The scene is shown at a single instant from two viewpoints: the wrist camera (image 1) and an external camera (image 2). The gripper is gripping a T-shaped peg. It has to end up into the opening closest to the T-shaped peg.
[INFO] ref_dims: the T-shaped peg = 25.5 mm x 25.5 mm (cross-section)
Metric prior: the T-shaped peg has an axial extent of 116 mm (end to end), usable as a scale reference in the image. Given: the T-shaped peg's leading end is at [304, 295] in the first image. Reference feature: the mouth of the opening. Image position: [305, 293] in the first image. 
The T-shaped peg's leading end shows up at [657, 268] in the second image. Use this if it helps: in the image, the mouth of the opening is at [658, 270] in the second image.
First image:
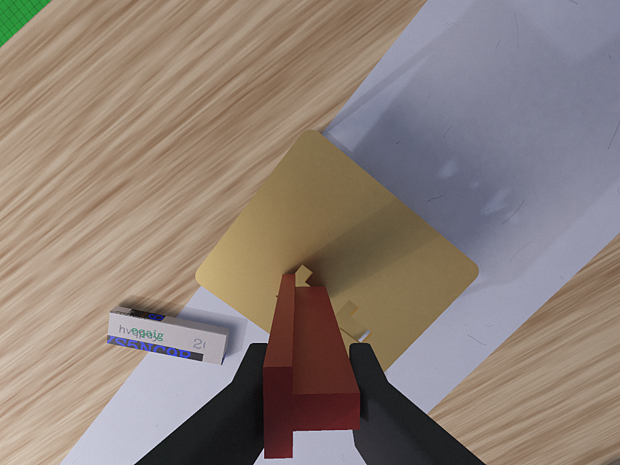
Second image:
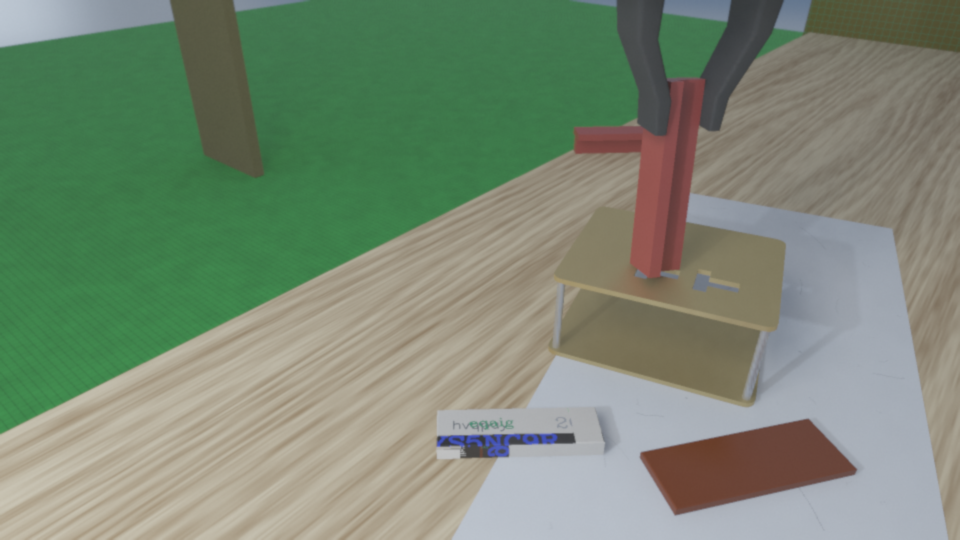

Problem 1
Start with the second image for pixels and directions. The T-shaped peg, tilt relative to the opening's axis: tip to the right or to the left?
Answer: right
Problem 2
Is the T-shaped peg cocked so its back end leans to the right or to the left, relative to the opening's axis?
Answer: left
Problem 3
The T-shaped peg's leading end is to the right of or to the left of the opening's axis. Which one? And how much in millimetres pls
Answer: left, 1 mm
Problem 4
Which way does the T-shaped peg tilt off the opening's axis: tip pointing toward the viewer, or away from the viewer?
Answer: toward
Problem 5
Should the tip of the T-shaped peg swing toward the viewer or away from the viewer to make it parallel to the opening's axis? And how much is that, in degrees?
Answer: away, 8°
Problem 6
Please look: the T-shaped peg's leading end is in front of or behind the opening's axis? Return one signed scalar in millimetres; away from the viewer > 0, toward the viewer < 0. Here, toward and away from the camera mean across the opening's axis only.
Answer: -1
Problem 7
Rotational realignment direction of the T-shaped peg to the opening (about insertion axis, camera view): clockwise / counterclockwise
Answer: clockwise
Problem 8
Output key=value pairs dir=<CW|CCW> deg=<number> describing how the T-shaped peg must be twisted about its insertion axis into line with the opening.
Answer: dir=CW deg=39
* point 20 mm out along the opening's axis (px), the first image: [305, 308]
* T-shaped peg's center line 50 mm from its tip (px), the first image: [306, 324]
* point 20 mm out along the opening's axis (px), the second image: [663, 243]
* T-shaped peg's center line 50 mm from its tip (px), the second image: [666, 191]
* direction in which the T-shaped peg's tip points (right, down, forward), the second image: [-0.01, 0.92, 0.38]
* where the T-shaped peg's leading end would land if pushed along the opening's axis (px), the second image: [656, 271]
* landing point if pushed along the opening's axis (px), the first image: [304, 293]
